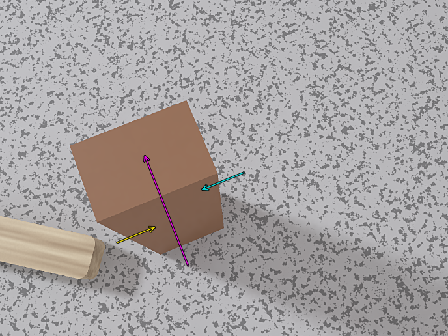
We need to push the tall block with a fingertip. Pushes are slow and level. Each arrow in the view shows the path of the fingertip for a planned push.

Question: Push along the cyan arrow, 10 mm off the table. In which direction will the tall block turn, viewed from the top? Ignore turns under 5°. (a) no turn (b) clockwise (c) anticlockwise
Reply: c
